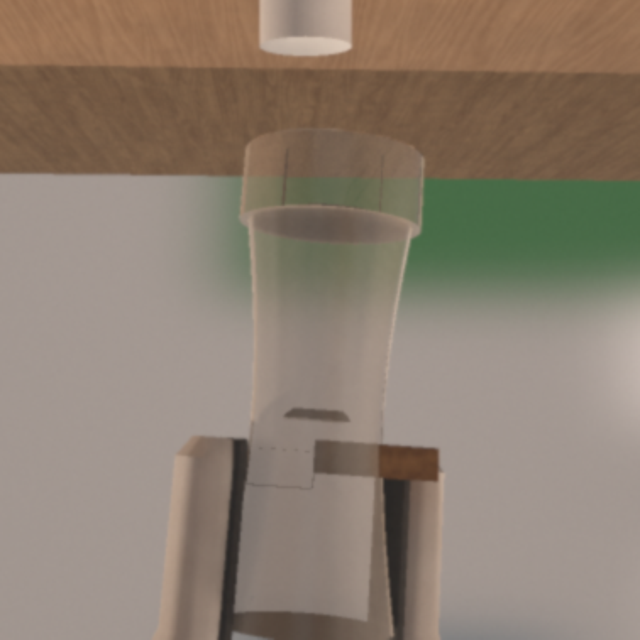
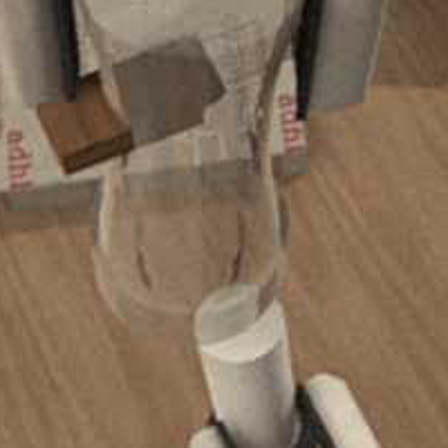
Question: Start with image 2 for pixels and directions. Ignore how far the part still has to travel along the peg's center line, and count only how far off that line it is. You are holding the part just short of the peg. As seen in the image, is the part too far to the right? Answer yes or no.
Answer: No

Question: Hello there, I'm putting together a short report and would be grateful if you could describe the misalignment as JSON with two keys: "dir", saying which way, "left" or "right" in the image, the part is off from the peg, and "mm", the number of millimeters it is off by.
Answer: {"dir": "left", "mm": 4}

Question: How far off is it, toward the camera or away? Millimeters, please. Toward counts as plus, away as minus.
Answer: -2 mm

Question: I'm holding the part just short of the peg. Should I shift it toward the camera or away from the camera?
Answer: I should shift it toward the camera.

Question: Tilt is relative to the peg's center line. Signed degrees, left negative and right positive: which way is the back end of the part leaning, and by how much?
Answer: +6°

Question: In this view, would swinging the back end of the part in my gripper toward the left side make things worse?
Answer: No

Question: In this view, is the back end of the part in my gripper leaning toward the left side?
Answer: No

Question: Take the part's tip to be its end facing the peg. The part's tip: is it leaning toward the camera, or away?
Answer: away

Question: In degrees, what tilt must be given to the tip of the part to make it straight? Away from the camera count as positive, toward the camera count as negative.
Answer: -9°

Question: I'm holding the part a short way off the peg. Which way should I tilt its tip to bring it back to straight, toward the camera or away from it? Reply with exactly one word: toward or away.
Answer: toward
